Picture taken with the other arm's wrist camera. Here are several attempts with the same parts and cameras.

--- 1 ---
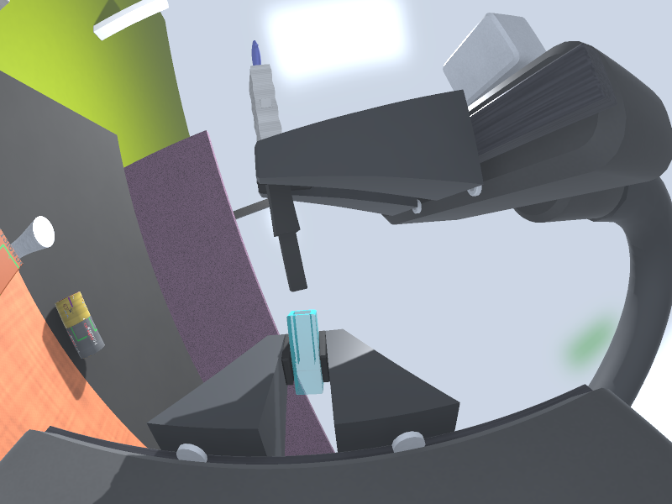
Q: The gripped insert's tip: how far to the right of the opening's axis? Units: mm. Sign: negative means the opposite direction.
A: -0.3
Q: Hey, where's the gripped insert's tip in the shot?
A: (298, 289)

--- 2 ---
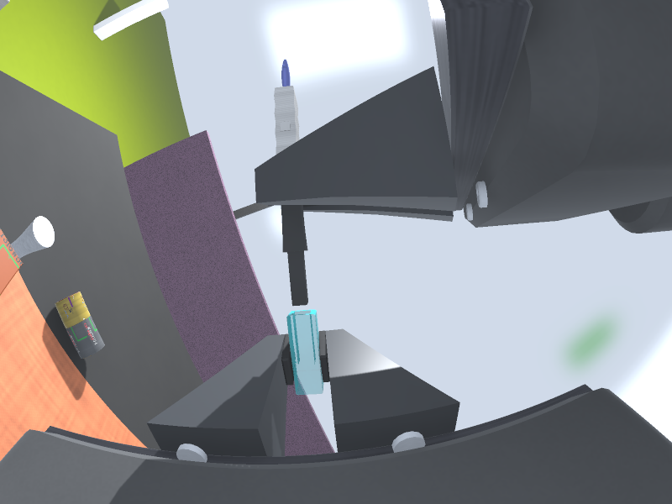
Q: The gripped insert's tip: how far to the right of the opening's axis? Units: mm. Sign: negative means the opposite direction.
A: -0.2
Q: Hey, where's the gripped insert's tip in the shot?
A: (300, 304)

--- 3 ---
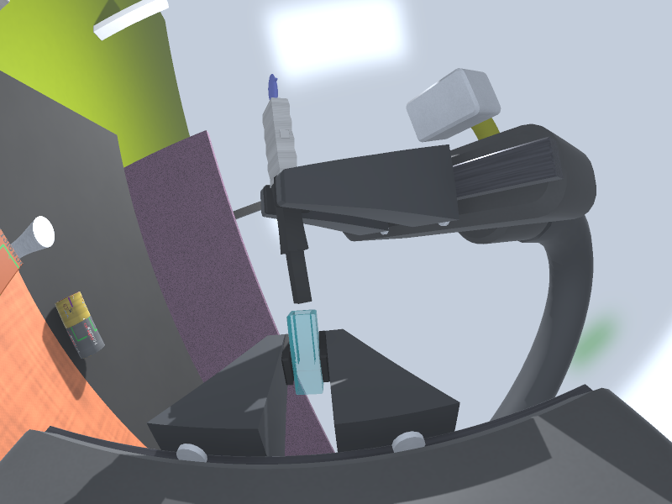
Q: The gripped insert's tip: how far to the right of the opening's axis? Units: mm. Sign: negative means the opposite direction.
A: 0.6
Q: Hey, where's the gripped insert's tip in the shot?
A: (302, 302)

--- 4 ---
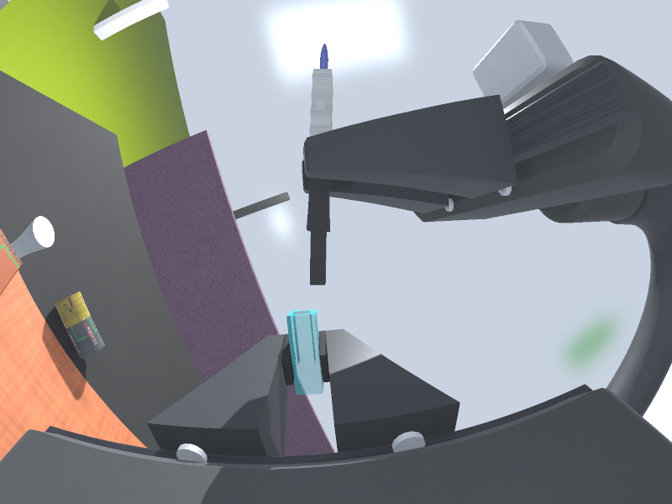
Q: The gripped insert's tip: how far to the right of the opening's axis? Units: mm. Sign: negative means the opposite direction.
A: 5.2
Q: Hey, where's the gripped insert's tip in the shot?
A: (317, 284)

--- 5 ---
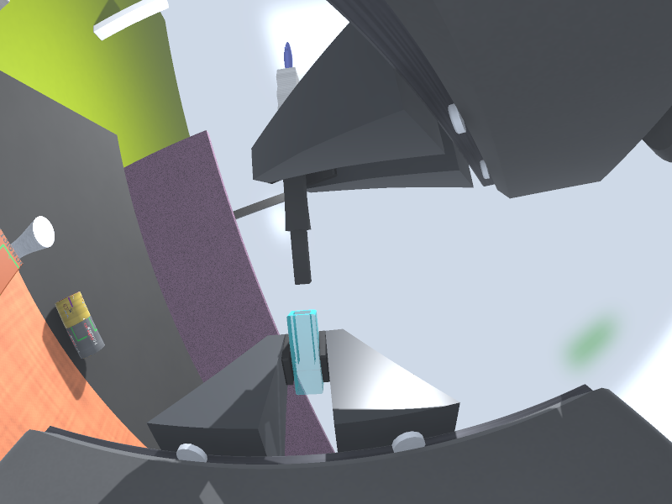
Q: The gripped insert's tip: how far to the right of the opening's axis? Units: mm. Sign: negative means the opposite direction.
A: 1.2
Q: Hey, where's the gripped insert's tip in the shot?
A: (303, 283)

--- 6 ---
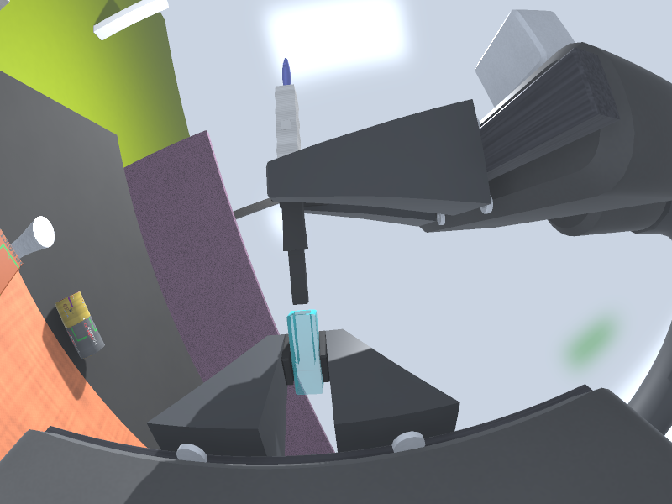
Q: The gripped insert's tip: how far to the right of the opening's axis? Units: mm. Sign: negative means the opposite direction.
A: 0.0
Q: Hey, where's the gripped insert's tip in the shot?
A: (301, 303)

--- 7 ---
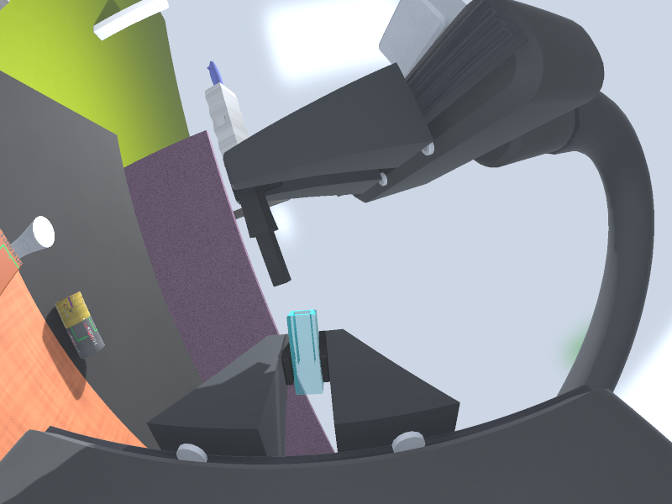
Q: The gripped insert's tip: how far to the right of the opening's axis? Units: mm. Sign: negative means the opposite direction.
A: -4.6
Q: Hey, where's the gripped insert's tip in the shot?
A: (282, 283)
